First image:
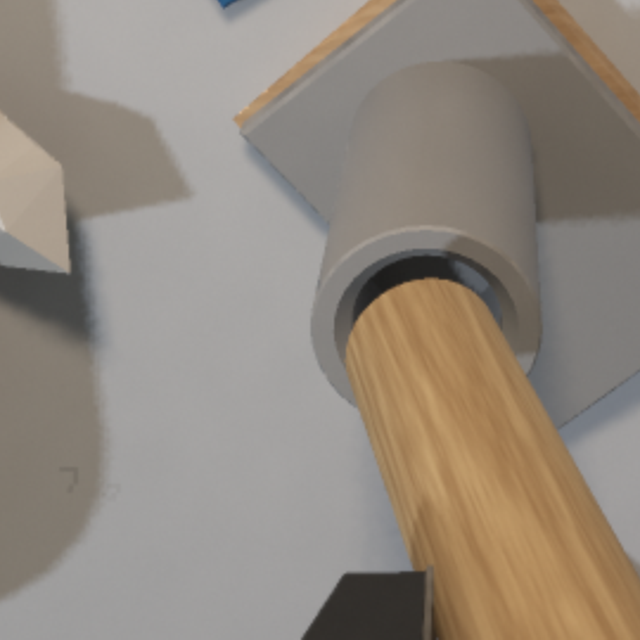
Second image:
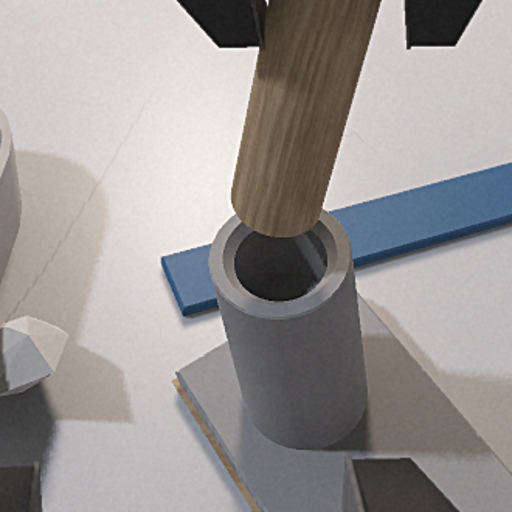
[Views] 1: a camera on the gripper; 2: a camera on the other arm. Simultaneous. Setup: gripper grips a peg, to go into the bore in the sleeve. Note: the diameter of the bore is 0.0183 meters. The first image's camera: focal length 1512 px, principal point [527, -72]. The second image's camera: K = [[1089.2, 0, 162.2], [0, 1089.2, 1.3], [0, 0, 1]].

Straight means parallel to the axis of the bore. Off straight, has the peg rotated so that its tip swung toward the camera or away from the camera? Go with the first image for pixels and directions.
Away from the camera
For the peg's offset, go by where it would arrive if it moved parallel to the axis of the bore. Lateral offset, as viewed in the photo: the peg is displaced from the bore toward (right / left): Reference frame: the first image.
Left
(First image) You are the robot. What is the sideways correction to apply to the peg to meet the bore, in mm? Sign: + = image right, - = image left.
+0.8 mm
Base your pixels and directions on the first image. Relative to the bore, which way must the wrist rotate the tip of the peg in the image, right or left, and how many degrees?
Right, 15 degrees
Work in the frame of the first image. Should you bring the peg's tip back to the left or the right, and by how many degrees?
The right, 15°
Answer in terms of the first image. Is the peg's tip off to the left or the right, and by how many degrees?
The left, 15°
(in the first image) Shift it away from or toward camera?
Away
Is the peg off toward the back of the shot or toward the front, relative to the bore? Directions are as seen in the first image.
Toward the front
